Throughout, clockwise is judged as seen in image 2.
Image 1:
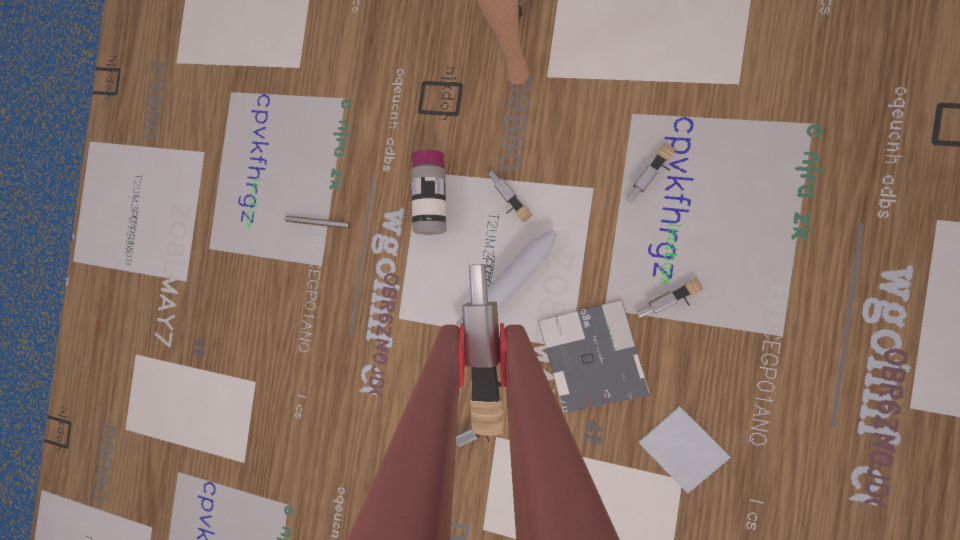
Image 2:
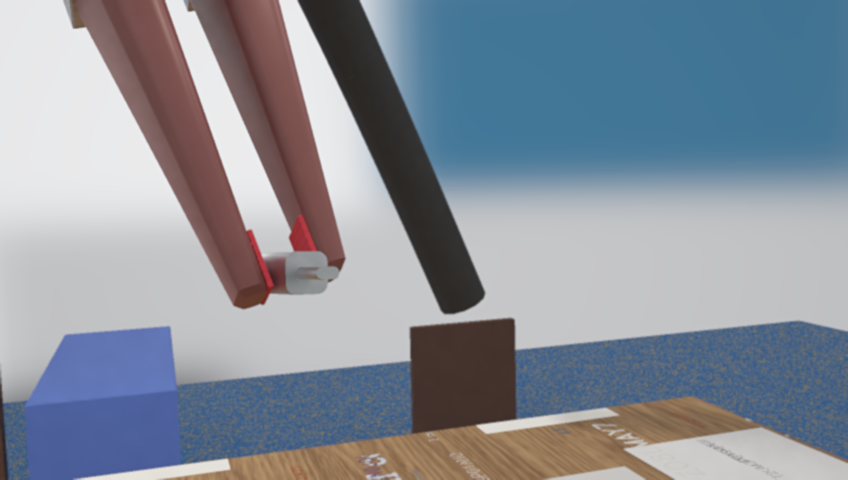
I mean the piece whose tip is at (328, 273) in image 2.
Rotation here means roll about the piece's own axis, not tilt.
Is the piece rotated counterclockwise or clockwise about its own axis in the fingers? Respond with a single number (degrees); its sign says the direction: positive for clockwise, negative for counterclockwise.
+15
